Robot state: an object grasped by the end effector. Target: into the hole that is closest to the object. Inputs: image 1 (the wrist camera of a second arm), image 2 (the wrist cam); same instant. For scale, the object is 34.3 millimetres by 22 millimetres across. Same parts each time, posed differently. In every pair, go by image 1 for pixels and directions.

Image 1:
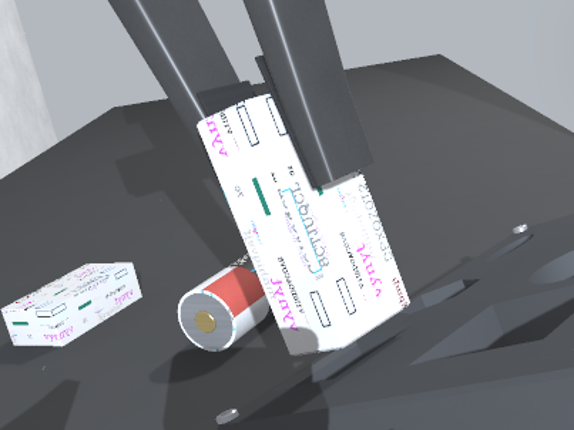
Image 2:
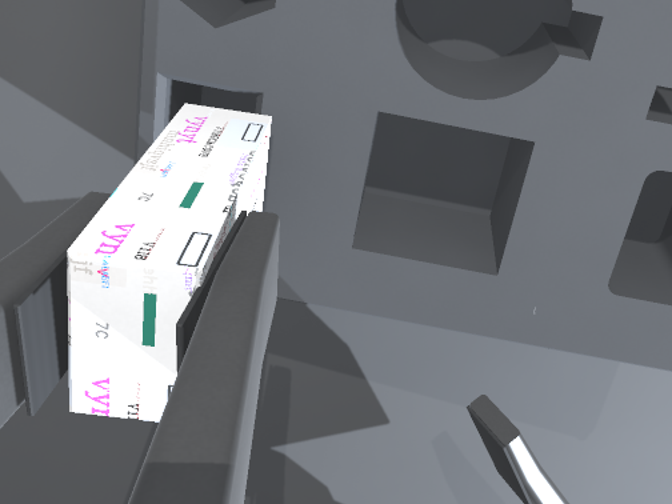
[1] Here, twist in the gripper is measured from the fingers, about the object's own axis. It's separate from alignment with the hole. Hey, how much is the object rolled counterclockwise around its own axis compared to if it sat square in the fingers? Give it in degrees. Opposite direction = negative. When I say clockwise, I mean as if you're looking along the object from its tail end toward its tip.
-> -3.7
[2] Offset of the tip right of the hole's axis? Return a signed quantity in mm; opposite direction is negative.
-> 5.3
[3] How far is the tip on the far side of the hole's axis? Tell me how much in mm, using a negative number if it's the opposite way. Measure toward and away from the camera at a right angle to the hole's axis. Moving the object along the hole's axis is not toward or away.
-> -5.7
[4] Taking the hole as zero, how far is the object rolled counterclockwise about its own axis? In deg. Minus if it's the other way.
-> 1.3
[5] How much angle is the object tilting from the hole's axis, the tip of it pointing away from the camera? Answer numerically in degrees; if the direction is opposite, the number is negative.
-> 2.3
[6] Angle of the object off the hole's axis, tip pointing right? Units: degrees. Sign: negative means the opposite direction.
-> -2.5

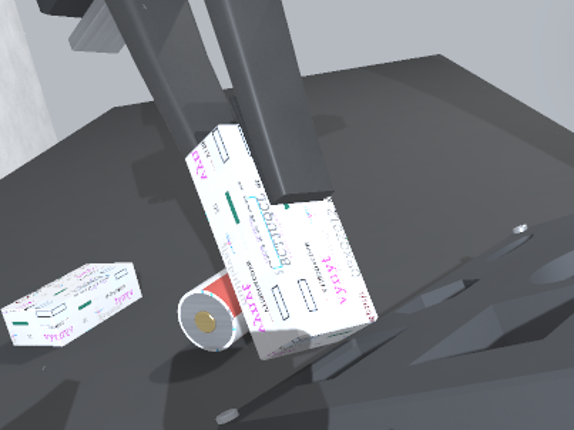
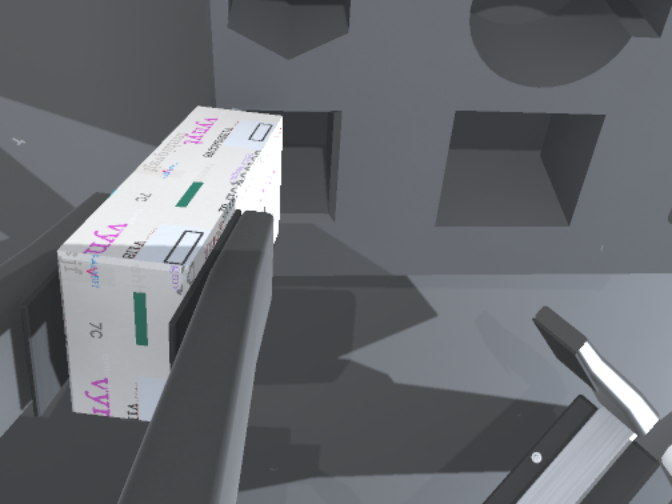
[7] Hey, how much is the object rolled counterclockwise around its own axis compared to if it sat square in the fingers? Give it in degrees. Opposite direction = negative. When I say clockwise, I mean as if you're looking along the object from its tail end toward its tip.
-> 0.0
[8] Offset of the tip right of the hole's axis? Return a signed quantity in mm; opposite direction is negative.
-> -4.8
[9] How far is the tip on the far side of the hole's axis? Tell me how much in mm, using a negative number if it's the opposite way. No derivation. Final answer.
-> 12.0
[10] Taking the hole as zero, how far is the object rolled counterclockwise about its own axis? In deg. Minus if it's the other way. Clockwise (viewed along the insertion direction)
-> 0.0
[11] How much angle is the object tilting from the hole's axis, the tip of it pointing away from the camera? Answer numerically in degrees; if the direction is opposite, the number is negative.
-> -17.2
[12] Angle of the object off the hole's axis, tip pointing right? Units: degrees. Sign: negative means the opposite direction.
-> -2.9

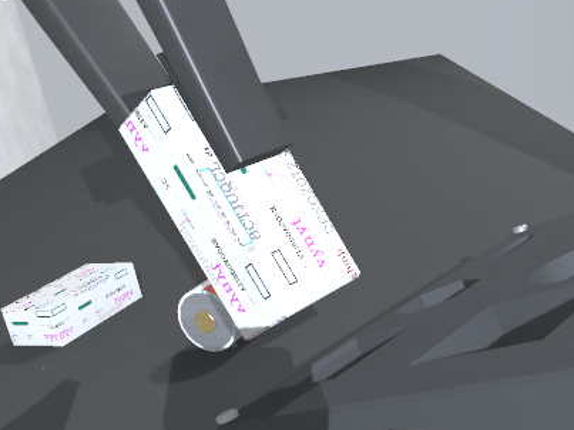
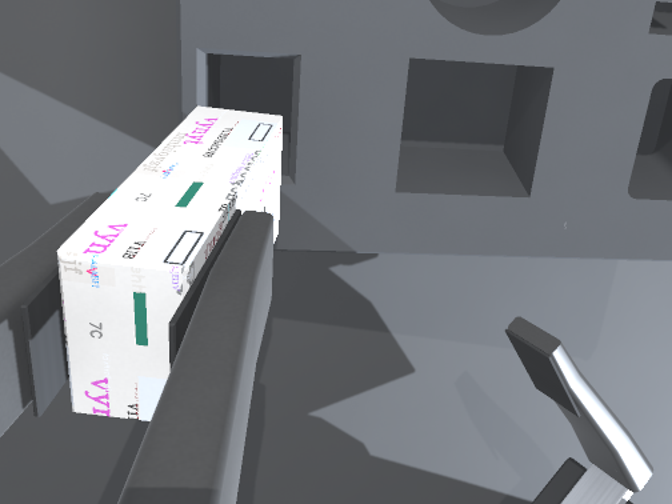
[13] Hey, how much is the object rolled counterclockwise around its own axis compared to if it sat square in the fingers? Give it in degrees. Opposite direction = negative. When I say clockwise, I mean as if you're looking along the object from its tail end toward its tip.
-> 0.0
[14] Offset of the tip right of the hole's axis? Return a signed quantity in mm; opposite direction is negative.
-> -5.1
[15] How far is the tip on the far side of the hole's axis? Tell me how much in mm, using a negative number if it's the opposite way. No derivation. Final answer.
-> -4.3
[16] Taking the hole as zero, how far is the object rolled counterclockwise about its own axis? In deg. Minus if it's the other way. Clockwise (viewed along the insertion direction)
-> 0.0
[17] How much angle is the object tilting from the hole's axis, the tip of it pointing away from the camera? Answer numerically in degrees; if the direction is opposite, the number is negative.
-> -7.3
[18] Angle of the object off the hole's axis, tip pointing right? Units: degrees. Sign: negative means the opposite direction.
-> 6.5

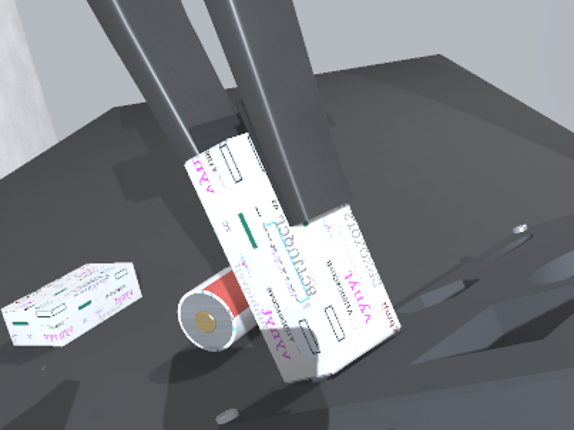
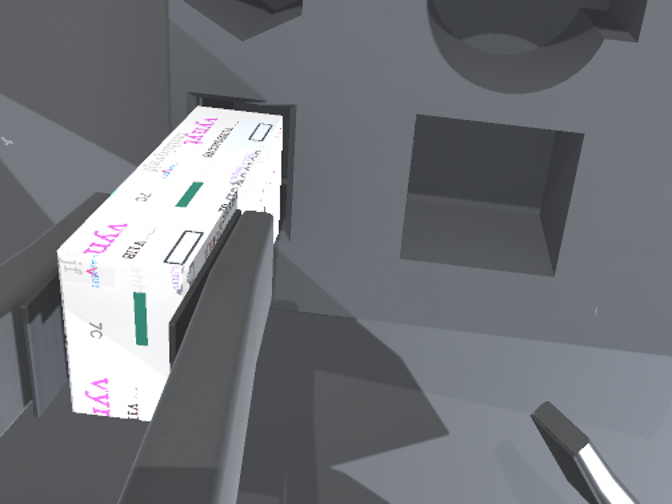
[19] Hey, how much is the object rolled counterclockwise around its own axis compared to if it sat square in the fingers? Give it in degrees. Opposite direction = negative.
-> 0.0
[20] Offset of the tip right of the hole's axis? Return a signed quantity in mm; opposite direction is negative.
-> 0.0
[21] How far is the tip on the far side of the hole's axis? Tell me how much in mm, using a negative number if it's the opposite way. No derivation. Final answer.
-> 0.0
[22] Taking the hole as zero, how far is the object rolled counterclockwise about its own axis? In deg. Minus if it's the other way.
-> 0.0
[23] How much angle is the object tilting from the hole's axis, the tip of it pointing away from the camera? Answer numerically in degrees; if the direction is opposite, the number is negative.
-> 0.0
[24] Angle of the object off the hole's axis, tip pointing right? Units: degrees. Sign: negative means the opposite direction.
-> 0.0

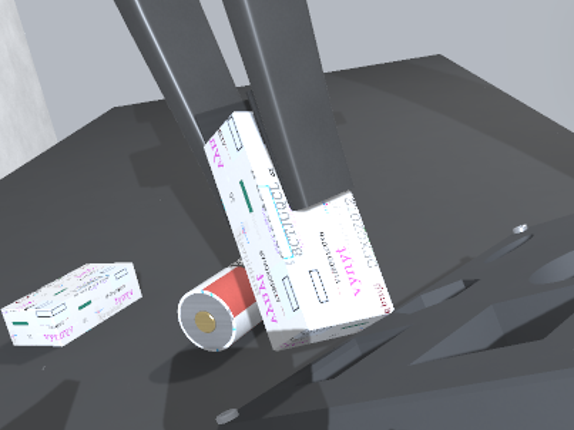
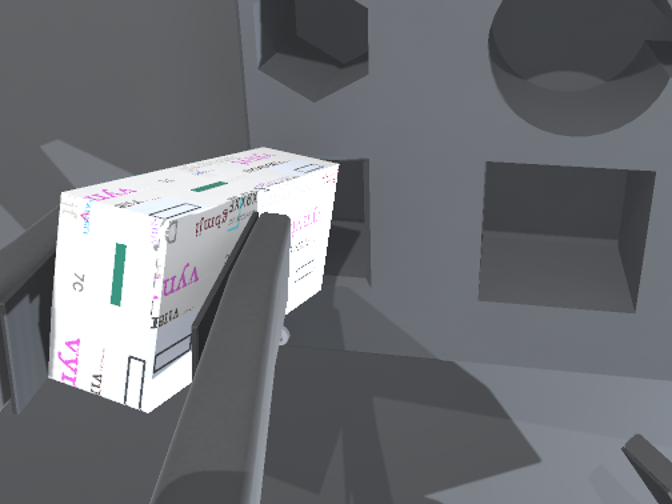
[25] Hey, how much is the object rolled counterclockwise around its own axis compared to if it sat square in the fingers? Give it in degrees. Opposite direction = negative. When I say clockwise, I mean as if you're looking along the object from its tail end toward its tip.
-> -2.6
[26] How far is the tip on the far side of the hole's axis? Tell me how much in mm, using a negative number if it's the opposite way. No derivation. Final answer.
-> 7.2
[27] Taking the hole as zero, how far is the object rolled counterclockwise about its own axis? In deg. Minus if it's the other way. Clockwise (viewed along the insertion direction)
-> -5.6
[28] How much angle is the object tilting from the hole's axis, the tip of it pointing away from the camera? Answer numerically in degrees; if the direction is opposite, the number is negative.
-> -18.0
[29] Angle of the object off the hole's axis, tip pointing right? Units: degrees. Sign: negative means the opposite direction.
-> -4.5

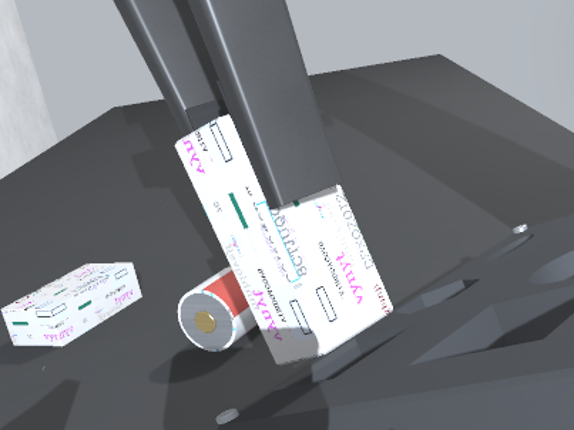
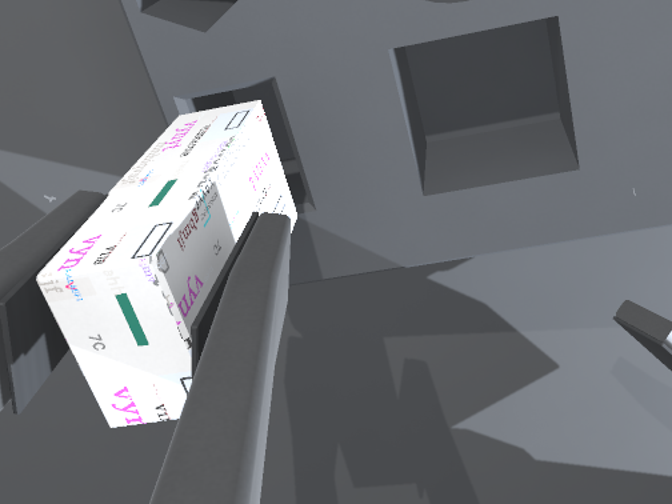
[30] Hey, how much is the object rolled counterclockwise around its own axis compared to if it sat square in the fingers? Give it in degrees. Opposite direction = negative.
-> 18.2
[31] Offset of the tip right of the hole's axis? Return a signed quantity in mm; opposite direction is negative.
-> 0.0
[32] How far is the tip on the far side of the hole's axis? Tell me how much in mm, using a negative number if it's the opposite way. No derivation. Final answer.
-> 0.0
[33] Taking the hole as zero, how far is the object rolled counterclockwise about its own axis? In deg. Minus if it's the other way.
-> 0.0
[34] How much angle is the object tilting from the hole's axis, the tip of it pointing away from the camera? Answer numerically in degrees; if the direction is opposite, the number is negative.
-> -0.1
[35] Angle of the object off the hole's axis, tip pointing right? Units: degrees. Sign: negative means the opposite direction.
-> 0.1
